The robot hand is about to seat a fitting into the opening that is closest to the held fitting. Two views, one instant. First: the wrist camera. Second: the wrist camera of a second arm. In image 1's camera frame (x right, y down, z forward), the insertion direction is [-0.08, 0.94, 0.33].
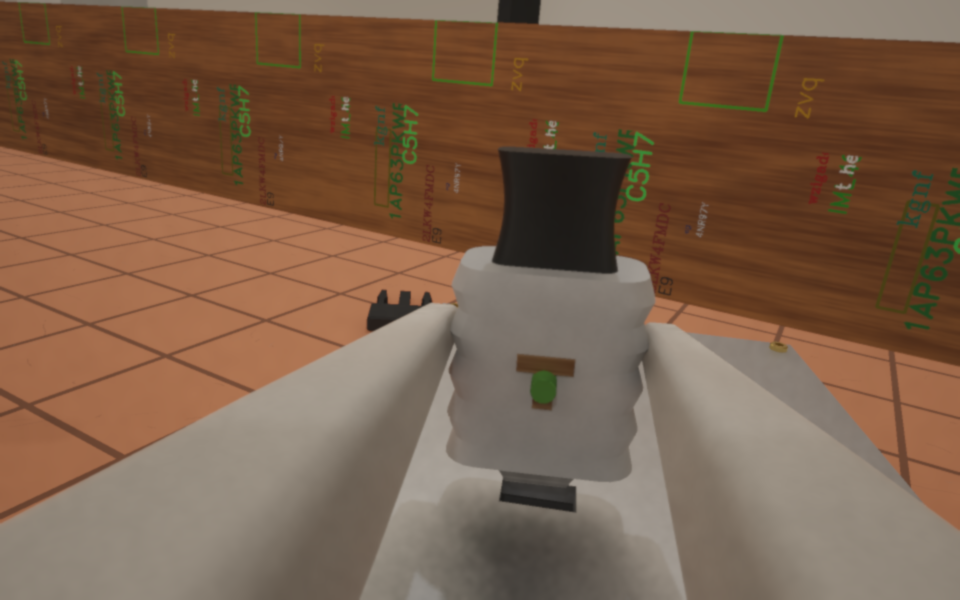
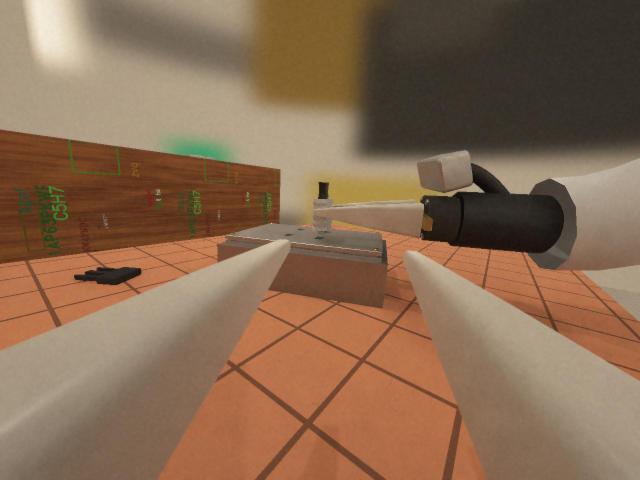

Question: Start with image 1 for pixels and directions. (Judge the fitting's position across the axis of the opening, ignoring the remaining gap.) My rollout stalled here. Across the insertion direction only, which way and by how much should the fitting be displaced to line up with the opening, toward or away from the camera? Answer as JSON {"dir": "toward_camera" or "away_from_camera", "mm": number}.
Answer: {"dir": "away_from_camera", "mm": 2.8}

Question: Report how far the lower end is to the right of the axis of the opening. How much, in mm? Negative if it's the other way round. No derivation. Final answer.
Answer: -0.8

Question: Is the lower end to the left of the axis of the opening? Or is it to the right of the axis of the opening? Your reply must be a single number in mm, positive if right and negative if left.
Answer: -0.8

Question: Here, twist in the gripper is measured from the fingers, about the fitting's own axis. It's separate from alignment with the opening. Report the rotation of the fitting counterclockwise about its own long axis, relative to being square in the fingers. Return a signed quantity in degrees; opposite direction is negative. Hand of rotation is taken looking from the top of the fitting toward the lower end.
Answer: 0
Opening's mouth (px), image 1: (538, 493)
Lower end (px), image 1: (536, 474)
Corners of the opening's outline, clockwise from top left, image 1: (502, 475), (576, 486), (576, 512), (498, 501)
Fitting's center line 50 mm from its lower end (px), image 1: (561, 179)
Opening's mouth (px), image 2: (319, 238)
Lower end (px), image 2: (322, 233)
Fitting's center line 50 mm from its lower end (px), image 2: (323, 186)
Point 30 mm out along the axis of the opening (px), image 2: (321, 210)
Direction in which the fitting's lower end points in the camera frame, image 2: [-0.04, 0.97, 0.23]
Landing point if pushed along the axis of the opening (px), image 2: (321, 238)
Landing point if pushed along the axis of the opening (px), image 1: (532, 502)
